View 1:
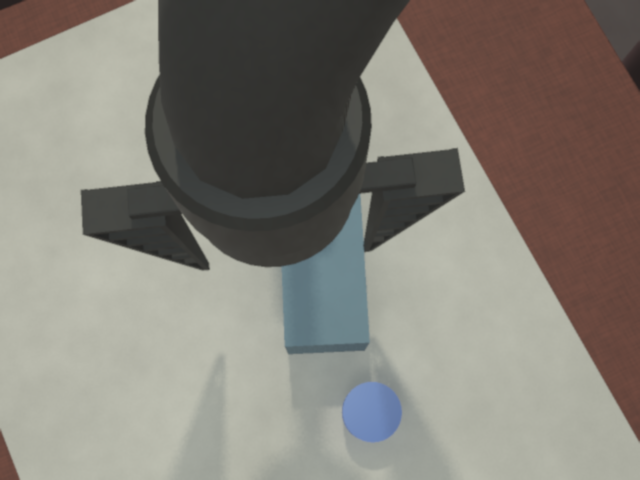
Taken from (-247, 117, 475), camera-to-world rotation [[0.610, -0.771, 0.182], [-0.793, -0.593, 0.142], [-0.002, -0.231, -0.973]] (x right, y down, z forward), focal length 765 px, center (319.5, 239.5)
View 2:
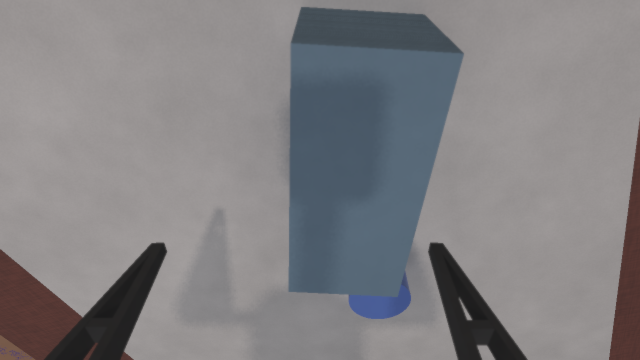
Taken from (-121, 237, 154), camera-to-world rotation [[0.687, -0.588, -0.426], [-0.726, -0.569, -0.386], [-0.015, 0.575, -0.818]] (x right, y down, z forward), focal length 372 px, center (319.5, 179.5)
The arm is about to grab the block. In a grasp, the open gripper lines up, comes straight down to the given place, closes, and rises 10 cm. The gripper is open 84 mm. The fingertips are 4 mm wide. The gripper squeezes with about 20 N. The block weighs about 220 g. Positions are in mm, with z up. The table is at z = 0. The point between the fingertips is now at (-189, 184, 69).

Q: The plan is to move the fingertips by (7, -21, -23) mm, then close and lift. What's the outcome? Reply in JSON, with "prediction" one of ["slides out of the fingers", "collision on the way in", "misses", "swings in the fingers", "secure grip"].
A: {"prediction": "secure grip"}

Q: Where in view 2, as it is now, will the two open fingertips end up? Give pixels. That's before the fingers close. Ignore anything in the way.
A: (244, 222) and (464, 222)

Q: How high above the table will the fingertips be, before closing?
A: 46 mm

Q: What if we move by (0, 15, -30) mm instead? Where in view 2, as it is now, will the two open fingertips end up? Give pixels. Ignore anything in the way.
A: (157, 167) and (384, 167)

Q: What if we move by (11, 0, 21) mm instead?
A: (160, 281) and (482, 282)

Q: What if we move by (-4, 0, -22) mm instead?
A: (181, 209) and (406, 209)

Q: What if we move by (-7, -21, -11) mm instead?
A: (216, 263) and (441, 263)
